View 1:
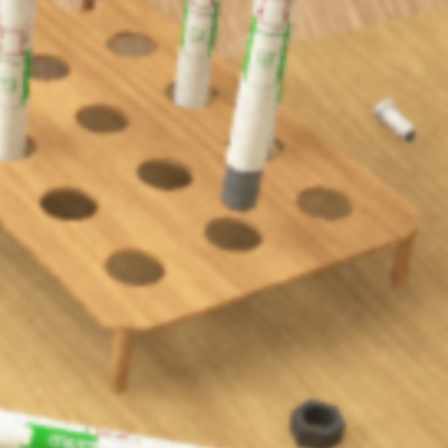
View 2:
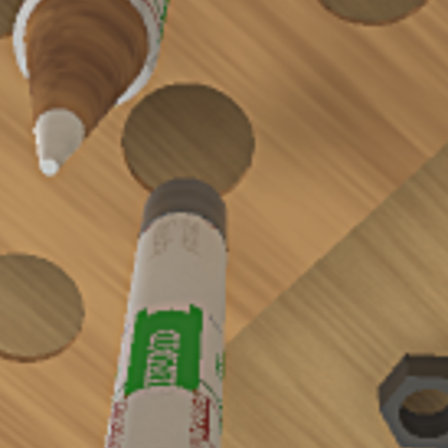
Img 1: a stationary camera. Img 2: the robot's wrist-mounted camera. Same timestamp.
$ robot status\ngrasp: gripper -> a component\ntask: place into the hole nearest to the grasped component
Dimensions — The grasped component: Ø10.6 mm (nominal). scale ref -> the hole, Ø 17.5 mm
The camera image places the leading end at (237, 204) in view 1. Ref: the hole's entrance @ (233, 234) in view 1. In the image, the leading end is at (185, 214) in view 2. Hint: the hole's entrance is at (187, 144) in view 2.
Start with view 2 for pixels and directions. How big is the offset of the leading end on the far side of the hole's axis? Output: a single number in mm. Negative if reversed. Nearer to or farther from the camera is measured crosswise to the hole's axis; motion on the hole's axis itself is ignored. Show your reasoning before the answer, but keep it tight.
View 2: leading end at (185, 214), hole at (187, 144)
View 1: leading end at (237, 204), hole at (233, 234)
Let g be the gap along the axis, d the offset away from view 2's camera, and s the offset to the right in view 2
s ≈ 0.8 mm
In view 2 it looks 8.8 mm out along the axis: 0.41 g + 0.91 d = 8.8
In view 1 it looks 8.5 mm out along the axis: 0.82 g - 0.56 d - 0.13 s = 8.5
Solving: g = 13.1 mm, d = 3.8 mm
So: 3.8
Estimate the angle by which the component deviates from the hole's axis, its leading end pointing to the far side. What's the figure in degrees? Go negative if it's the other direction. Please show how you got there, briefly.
Leading end at (185, 214)
50 mm back along its center line: (168, 393)
If it were straight, that would be at (157, 438)
The difference has a component of 44.3 px to the near side
At about 8.5 px/mm, that's 44.3 / 8.5 = 5.2 mm
Its tail end leans asin(5.2 / 50) = 6° that way, so its leading end points to the far side
So: 6
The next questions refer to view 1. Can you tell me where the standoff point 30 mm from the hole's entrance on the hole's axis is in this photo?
(246, 147)
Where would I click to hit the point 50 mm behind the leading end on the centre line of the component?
(267, 44)
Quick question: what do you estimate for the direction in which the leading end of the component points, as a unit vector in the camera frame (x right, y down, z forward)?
[-0.14, 0.88, 0.44]
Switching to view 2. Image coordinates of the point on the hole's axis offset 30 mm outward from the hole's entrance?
(173, 250)
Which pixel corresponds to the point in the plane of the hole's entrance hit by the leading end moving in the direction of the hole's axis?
(190, 170)
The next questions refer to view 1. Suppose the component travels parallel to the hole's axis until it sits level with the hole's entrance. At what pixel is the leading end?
(232, 241)
